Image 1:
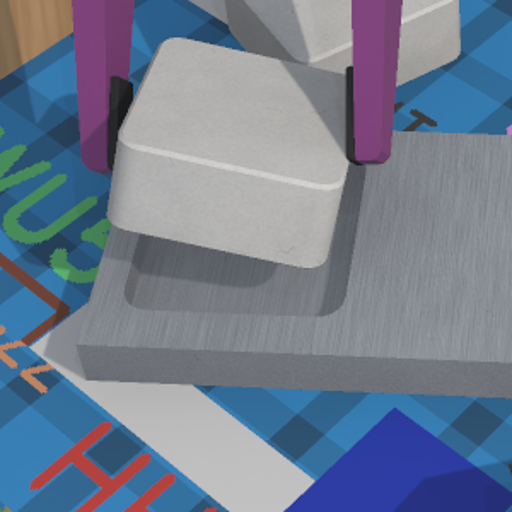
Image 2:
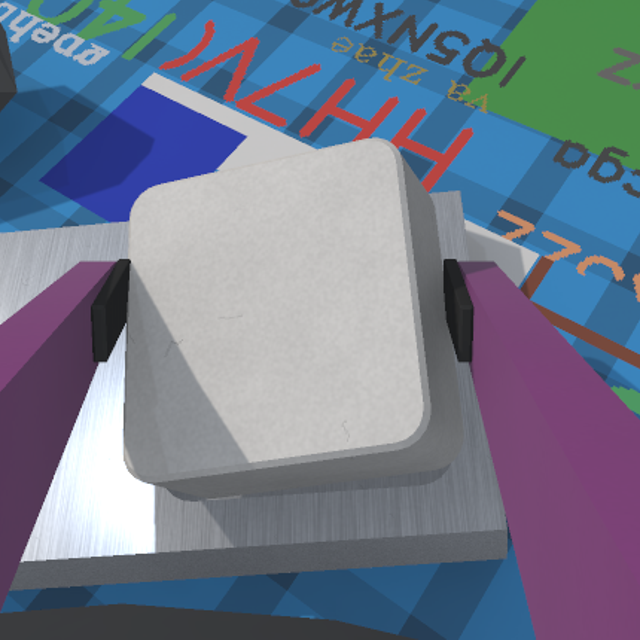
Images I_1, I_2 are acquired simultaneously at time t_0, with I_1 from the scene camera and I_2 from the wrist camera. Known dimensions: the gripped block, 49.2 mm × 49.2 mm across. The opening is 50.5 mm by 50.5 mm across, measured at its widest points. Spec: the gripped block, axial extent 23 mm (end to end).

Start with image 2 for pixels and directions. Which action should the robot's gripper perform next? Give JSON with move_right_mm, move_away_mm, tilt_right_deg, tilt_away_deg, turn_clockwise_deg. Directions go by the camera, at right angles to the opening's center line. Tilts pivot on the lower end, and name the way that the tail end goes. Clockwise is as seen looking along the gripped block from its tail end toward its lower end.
{"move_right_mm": -2.4, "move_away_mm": 2.8, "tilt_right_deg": 16, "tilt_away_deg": 11, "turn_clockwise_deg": -1}
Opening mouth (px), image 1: (249, 227)
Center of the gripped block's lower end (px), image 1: (233, 189)
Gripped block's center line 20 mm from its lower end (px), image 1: (246, 117)
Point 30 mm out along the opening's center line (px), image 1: (234, 139)
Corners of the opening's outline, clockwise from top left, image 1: (164, 145), (369, 153), (342, 318), (118, 308)
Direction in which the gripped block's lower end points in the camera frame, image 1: [-0.24, 0.84, 0.48]
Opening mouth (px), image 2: (305, 357)
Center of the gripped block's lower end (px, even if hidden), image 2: (313, 337)
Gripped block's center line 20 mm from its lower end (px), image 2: (269, 306)
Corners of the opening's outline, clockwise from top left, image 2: (182, 256), (429, 234), (457, 483), (158, 503)
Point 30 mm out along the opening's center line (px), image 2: (279, 266)
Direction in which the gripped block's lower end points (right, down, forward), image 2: [0.33, 0.44, 0.83]
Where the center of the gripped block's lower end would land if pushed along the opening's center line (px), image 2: (321, 367)
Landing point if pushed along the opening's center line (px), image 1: (238, 220)
